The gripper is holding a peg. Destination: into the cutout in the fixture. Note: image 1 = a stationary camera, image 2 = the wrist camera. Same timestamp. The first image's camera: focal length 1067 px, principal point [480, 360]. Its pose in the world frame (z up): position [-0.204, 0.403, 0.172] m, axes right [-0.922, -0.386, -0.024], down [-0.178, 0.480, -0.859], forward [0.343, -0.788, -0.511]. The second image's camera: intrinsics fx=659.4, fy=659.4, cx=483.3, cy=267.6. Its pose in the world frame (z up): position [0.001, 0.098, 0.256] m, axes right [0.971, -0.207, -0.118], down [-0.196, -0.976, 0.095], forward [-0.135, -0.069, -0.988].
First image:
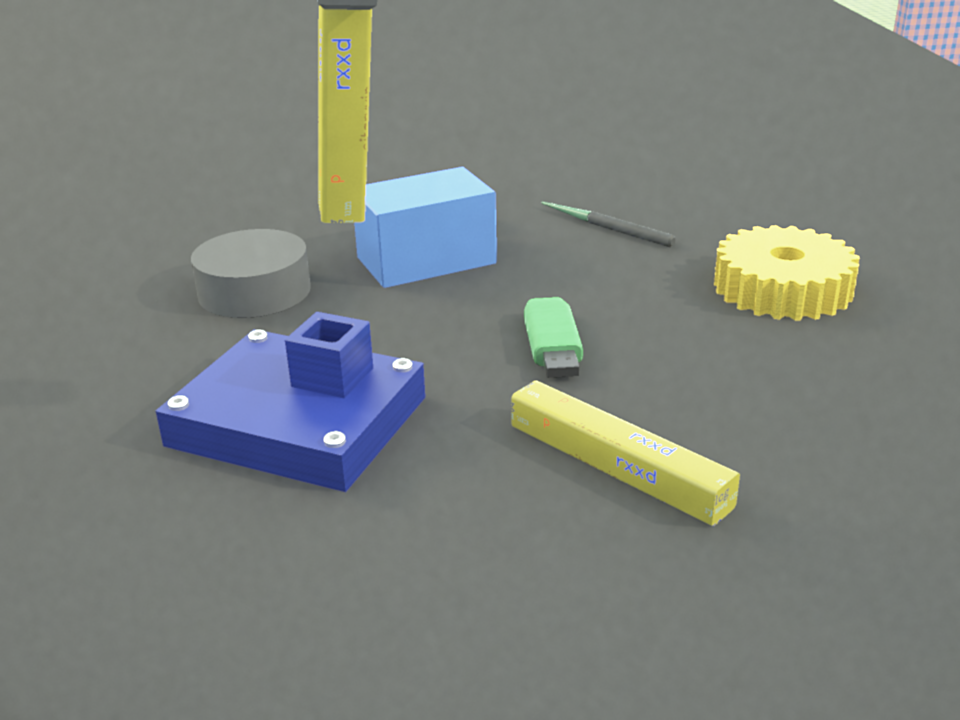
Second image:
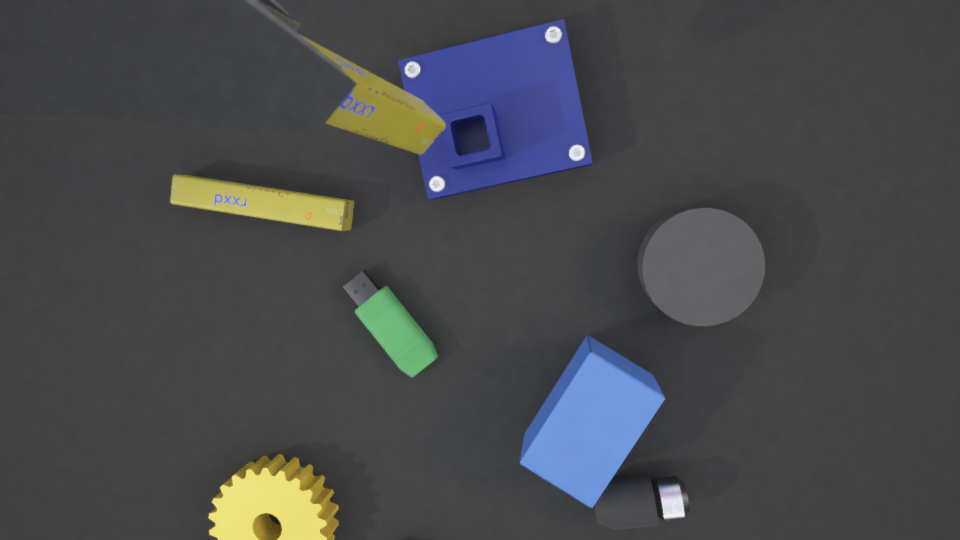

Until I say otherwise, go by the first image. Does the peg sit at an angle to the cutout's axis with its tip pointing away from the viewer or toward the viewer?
Away
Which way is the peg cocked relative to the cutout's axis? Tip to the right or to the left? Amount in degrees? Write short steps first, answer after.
Tip at [341, 211]
50 mm back along its center line: [344, 61]
If it were straight, that would be at [326, 51]
The difference has a component of 16.4 px to the right
At about 3.48 px/mm, that's 16.4 / 3.48 = 4.7 mm
Its rear end leans asin(4.7 / 50) = 5° that way, so its tip points to the left
Answer: 5° left
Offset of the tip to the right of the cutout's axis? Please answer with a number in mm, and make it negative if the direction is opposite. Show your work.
Tip at [341, 211], cutout at [327, 329]
Gap along the axis ≈ 45.0 mm
Pushed straight in, it lands at [353, 335]
Its miss has a component of 25.5 px to the right
Scale that way ≈ 2.97 px/mm
Offset = 25.5 / 2.97 = 8.6 mm
Answer: 8.6
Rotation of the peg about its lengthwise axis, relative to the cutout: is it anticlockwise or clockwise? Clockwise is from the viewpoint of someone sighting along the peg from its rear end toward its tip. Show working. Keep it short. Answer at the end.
Across its tip, its midline runs from [319, 211] to [363, 210]
Matched to the cutout, that would run from [322, 204] to [360, 217]
So it's rolled about 34° anticlockwise
Answer: Anticlockwise
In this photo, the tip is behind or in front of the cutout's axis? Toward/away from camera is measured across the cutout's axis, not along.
In front
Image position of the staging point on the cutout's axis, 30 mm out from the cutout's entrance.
[318, 249]
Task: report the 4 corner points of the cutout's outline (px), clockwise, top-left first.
[299, 335], [319, 317], [355, 324], [335, 342]
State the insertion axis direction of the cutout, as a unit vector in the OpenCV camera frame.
[0.02, 0.86, 0.51]
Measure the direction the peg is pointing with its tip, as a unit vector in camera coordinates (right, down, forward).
[-0.10, 0.77, 0.63]
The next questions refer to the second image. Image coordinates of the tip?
[420, 127]
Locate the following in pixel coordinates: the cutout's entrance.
[469, 135]
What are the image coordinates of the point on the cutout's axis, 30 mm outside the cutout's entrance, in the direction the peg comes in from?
[457, 126]
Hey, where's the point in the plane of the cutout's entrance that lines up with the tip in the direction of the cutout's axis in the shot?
[444, 140]
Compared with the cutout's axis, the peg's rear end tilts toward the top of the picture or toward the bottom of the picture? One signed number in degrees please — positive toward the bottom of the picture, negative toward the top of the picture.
-3
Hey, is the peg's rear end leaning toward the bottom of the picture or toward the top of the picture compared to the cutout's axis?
Up
